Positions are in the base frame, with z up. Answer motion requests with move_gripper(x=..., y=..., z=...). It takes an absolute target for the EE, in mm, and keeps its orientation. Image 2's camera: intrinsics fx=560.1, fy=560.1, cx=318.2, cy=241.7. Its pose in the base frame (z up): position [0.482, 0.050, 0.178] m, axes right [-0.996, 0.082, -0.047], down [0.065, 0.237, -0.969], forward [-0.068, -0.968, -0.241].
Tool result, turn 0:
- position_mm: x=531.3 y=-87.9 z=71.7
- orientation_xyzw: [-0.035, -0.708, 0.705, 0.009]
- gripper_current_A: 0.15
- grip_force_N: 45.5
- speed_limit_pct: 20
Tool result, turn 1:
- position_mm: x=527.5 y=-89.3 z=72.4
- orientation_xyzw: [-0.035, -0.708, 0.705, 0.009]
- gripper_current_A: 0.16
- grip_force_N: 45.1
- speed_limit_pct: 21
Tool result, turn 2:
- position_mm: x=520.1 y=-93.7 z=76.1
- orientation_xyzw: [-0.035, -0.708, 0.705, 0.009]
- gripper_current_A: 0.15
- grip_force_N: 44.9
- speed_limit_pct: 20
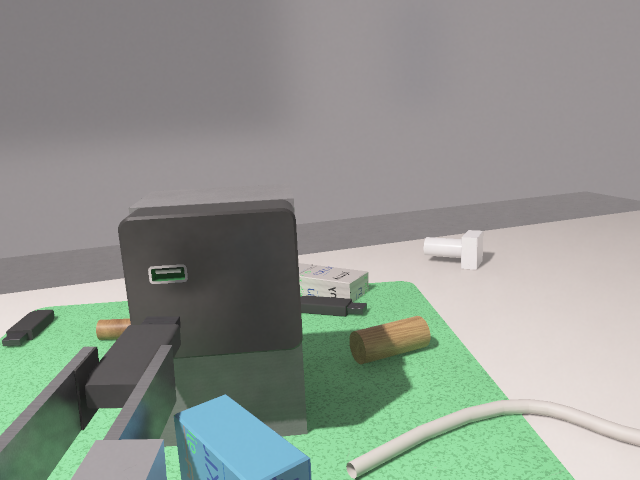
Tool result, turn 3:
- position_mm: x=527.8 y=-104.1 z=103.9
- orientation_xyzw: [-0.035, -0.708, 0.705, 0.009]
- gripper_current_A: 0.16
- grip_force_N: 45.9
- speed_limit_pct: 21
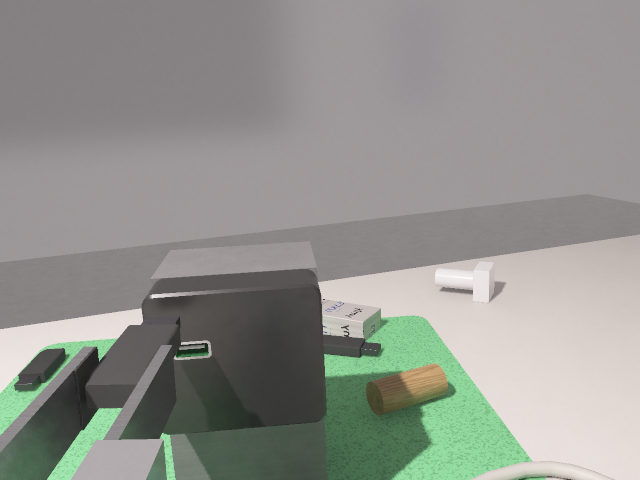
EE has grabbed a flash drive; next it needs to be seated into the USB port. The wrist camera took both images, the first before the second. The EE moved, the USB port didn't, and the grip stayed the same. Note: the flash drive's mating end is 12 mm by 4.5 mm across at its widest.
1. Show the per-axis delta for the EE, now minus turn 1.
x=0.3 y=-14.8 z=31.5
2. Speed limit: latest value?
21%
